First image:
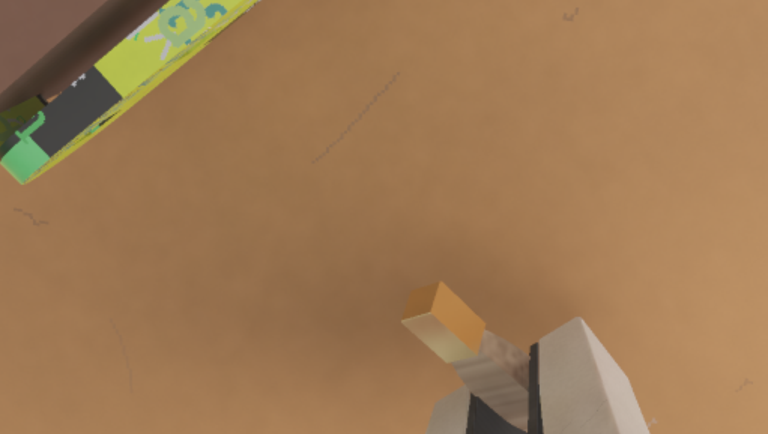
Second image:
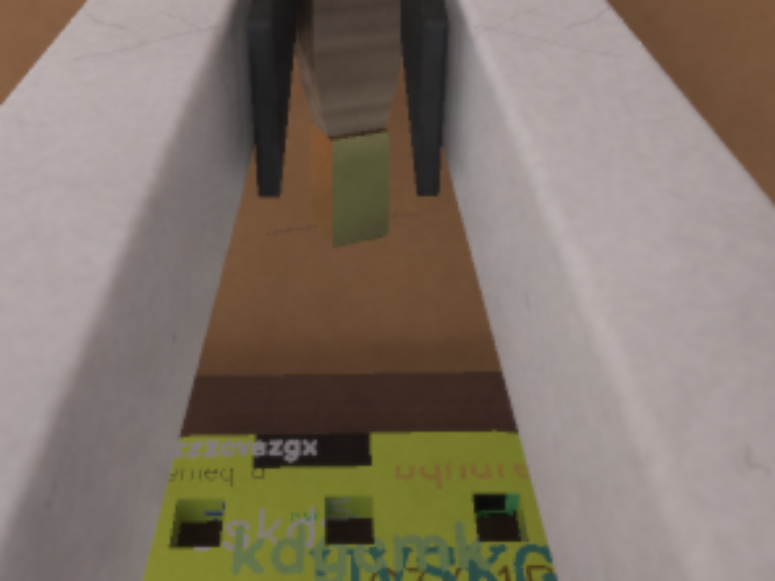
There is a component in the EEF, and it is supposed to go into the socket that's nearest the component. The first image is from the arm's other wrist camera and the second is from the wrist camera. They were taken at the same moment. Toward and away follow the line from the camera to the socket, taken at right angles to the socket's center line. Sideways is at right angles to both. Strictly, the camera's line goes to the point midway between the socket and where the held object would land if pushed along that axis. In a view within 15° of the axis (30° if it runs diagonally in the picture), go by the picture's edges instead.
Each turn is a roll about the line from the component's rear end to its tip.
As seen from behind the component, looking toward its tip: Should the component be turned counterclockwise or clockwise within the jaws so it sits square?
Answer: Clockwise

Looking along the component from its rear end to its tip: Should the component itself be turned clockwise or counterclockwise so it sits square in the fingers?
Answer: Clockwise

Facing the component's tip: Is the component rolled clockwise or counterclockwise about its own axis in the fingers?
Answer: Clockwise

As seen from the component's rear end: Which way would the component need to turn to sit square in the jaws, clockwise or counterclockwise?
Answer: Clockwise
